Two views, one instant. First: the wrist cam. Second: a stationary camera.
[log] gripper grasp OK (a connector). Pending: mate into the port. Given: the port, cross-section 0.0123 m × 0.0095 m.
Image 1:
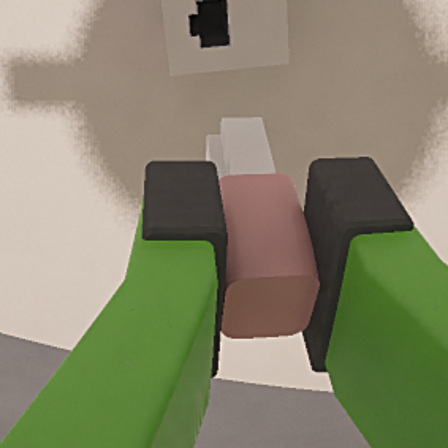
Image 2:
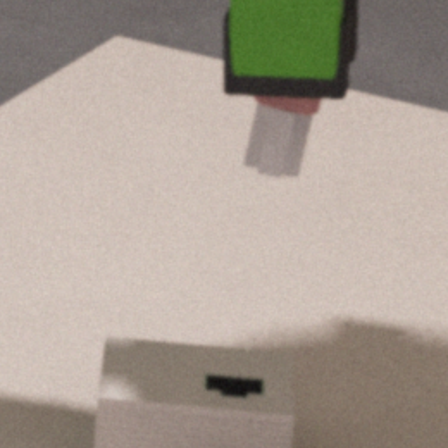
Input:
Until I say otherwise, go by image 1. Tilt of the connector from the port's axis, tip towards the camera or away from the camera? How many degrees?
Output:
6 degrees towards
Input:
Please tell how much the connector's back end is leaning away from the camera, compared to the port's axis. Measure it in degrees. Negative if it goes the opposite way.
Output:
6
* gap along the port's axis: 51.4 mm
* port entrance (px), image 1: (213,23)
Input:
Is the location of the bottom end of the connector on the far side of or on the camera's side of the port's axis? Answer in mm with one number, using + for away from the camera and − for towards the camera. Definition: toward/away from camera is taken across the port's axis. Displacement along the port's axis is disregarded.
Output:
3.1
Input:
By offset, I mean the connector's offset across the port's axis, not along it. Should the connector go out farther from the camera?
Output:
No
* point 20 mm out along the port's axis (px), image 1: (221,55)
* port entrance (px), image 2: (234,384)
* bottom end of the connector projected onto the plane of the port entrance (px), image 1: (213,35)
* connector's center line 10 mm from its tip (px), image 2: (281,123)
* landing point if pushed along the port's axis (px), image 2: (249,386)
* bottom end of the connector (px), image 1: (238,145)
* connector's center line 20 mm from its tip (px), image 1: (255,230)
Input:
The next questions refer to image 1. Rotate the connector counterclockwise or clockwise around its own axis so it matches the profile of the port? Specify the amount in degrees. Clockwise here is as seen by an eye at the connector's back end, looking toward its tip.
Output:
6 degrees counterclockwise
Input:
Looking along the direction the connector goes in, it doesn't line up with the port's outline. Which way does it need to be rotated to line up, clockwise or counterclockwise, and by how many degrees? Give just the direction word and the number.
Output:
counterclockwise 6
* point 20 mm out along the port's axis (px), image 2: (242,301)
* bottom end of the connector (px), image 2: (271,167)
